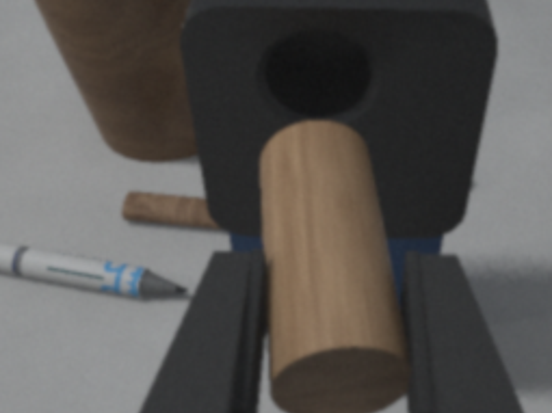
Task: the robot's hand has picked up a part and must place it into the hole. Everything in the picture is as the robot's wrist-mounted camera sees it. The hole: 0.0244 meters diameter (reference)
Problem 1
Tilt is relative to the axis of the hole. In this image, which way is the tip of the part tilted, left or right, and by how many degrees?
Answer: Left, 7 degrees

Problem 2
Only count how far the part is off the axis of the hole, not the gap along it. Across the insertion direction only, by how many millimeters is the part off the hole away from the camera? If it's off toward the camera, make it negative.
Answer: +5.6 mm

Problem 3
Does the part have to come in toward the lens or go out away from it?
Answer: in
